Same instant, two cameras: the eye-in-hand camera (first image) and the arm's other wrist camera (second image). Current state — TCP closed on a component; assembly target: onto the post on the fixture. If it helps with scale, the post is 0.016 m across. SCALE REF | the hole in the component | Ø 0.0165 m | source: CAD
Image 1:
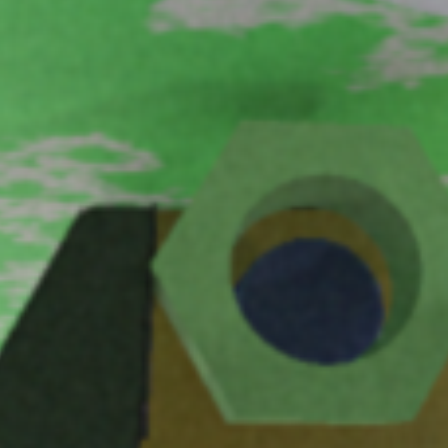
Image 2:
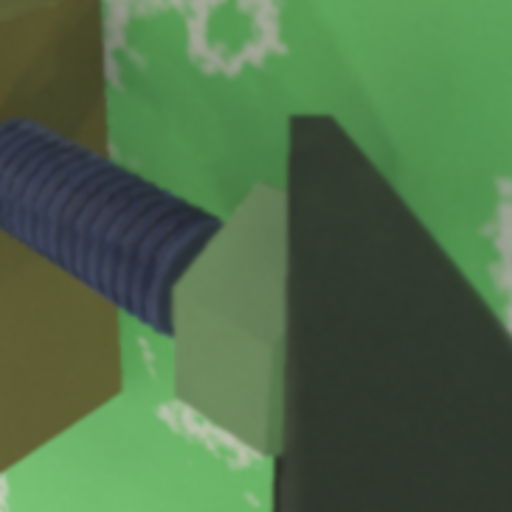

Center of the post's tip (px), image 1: (312, 310)
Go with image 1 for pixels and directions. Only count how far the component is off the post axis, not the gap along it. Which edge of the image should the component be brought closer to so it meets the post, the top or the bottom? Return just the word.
bottom
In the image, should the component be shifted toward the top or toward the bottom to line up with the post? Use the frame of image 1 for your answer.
Toward the bottom
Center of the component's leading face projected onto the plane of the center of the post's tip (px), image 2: (206, 266)
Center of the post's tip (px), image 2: (200, 282)
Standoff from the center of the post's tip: 7.3 mm
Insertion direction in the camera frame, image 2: [-0.70, -0.44, 0.56]
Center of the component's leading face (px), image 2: (253, 294)
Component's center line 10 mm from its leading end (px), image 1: (321, 274)
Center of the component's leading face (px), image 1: (306, 290)
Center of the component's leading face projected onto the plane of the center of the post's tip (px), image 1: (294, 301)
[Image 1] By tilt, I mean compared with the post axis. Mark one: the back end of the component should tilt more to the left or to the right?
right
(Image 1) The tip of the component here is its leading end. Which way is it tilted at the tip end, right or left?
right
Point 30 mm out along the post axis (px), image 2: (410, 407)
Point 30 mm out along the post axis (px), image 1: (379, 258)
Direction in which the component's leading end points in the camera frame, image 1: [0.01, 0.17, 0.98]
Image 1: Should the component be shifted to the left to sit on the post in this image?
No
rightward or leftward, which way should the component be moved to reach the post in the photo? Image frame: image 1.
rightward
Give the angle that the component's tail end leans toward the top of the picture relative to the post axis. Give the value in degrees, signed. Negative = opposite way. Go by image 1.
-1
